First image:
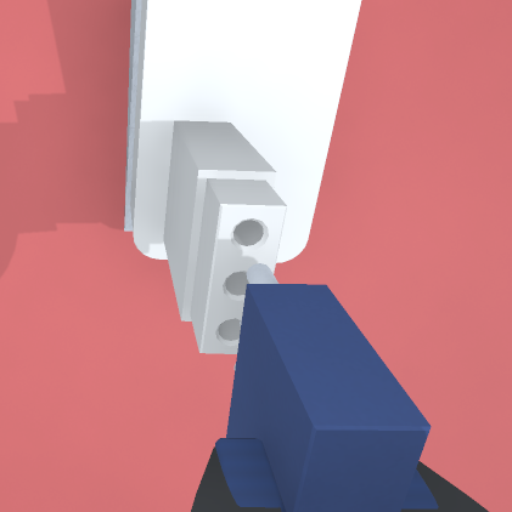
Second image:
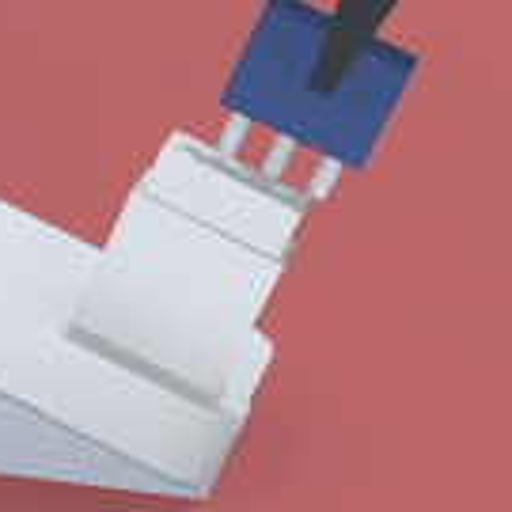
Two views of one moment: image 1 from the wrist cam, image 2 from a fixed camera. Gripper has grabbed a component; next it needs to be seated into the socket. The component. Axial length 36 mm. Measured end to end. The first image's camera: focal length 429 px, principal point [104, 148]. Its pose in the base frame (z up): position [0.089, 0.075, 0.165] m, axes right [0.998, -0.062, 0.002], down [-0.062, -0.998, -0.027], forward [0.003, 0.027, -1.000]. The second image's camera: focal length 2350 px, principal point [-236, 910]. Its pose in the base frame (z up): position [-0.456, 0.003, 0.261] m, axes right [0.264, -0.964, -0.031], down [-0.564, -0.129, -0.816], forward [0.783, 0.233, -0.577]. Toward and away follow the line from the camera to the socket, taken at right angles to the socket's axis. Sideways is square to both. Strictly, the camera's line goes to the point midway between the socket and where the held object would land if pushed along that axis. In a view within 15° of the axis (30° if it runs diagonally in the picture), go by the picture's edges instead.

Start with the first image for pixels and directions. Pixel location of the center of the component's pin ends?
[251, 322]

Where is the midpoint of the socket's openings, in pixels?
[240, 286]

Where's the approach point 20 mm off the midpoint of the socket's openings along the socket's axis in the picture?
[276, 366]

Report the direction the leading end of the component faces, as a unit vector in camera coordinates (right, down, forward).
[0.01, -0.34, 0.94]

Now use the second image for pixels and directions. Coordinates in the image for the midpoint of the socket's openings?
[237, 171]

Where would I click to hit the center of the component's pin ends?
[270, 171]

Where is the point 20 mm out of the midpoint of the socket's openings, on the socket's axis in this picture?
[276, 94]

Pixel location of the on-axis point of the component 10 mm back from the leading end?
[290, 134]

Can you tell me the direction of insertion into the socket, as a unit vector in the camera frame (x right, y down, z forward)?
[-0.32, 0.69, 0.65]

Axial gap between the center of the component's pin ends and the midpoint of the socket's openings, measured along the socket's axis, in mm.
2.5 mm

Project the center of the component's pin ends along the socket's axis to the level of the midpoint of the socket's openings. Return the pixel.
[266, 181]

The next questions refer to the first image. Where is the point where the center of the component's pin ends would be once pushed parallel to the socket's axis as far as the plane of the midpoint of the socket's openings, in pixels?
[247, 314]

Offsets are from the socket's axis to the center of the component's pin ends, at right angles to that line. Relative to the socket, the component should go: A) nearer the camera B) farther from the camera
A

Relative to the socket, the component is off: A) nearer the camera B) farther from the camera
B

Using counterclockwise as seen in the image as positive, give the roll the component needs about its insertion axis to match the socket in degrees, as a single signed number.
-2

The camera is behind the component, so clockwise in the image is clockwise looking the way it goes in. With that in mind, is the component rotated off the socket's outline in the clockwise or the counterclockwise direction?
It's rotated off in the counterclockwise direction.
